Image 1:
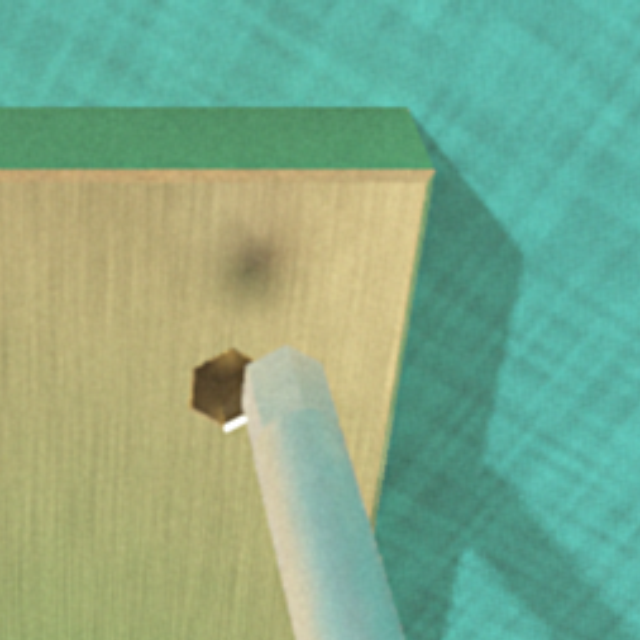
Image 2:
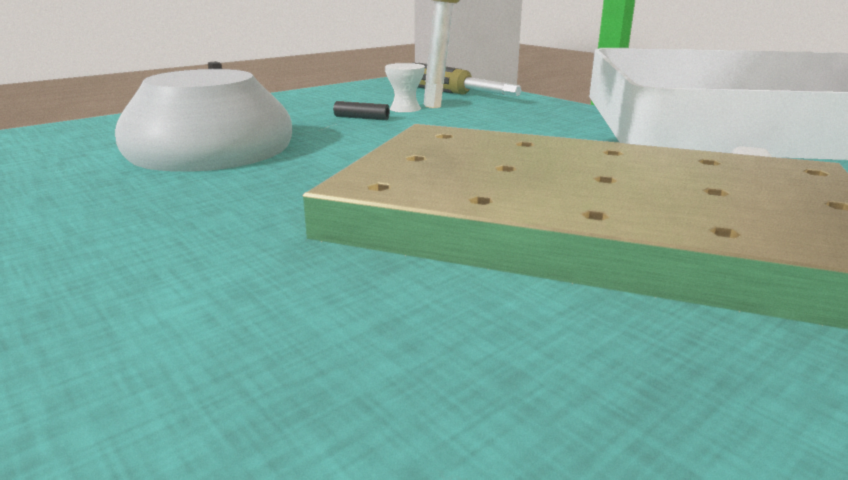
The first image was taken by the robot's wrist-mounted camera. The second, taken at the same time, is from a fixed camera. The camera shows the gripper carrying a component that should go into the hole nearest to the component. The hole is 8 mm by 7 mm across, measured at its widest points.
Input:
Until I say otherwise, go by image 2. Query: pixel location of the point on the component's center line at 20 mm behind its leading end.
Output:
(437, 57)

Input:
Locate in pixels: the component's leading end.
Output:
(431, 106)

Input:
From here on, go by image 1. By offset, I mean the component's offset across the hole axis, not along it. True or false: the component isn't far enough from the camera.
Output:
True

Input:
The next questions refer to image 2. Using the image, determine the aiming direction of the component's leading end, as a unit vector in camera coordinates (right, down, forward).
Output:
[-0.11, 0.91, 0.40]

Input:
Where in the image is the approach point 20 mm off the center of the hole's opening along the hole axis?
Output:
(445, 88)

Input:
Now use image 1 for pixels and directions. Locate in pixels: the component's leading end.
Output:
(281, 380)

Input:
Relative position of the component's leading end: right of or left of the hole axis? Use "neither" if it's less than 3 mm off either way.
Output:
Right

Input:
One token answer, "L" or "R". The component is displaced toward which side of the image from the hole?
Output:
R

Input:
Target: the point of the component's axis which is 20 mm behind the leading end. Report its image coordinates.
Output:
(318, 522)

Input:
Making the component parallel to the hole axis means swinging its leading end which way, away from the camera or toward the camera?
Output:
Away

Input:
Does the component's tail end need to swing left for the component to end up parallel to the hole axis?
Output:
Yes

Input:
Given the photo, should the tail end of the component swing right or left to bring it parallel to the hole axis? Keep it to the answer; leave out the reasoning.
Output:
Left

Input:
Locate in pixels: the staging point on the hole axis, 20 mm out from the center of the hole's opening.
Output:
(247, 501)

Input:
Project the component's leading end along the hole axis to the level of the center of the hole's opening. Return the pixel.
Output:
(268, 320)

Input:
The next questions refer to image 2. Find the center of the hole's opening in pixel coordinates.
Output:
(444, 136)

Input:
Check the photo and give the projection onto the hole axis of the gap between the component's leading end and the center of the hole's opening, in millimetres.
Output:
12 mm

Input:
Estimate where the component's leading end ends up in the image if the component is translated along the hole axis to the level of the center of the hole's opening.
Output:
(431, 132)

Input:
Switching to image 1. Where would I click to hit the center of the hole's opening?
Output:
(228, 389)

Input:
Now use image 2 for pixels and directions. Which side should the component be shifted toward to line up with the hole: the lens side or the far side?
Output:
the lens side
